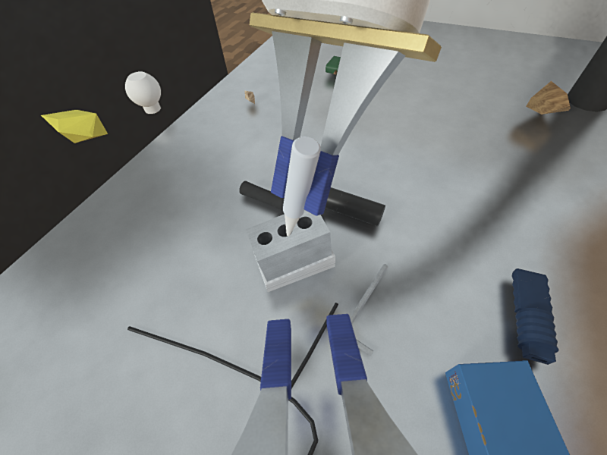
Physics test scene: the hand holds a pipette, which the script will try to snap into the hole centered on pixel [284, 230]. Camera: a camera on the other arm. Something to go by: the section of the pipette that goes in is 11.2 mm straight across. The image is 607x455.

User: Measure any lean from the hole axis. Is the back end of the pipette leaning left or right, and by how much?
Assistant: Right, 12°

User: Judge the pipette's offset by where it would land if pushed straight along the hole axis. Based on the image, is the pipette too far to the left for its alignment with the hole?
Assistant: No

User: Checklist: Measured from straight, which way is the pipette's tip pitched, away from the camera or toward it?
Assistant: The tip is pitched 10° away from the camera.

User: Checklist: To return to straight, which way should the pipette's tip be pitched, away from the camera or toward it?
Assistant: The tip should be pitched 10° toward the camera.

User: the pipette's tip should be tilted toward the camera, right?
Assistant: yes

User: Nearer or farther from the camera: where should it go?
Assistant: farther

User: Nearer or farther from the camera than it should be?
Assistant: nearer
